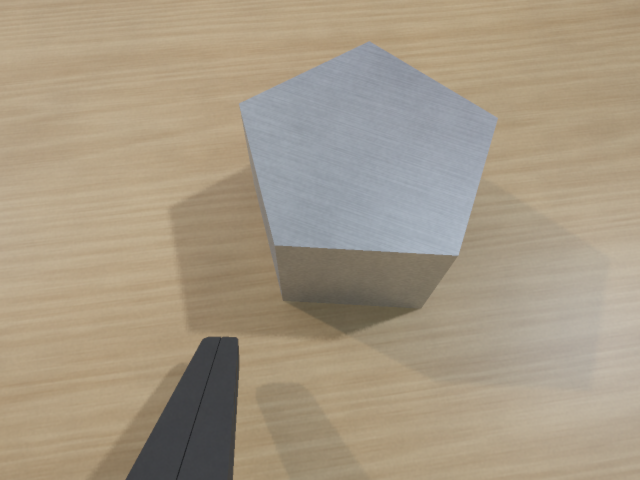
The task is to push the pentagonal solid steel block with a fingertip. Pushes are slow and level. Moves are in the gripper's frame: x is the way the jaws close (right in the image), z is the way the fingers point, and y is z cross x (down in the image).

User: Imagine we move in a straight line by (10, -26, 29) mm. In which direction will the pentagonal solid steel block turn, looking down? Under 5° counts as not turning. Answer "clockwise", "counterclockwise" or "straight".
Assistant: clockwise

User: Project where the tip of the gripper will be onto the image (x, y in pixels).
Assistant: (277, 193)

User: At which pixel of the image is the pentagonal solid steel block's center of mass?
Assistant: (360, 187)

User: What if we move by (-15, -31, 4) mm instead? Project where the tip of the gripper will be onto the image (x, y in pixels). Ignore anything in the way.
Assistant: (144, 207)
